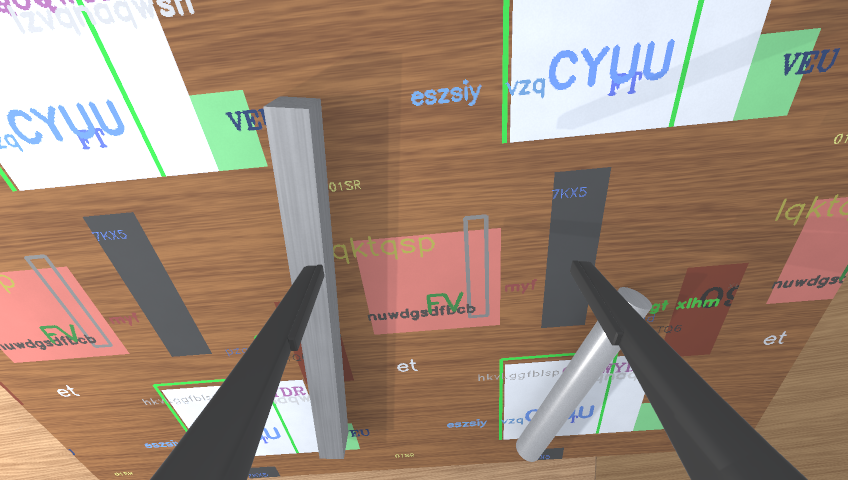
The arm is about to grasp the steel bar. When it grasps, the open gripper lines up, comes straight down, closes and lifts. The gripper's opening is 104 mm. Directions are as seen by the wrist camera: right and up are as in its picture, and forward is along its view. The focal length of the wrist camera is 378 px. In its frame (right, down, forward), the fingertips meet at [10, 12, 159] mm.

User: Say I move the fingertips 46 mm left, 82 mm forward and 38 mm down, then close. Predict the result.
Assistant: It's held firmly, and lifts cleanly.

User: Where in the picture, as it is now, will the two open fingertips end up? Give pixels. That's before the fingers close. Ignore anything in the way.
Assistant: [285, 320] and [448, 317]

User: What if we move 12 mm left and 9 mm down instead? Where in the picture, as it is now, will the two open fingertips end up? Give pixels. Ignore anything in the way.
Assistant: [294, 291] and [541, 287]

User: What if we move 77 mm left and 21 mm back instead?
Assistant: [98, 274] and [383, 269]

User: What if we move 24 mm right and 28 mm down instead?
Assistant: [380, 337] and [627, 333]

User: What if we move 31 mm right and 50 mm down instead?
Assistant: [397, 388] and [644, 383]

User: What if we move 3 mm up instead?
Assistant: [323, 262] and [570, 258]

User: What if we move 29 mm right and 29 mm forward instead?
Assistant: [397, 265] and [605, 261]

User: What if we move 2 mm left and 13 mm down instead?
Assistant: [318, 301] and [565, 297]
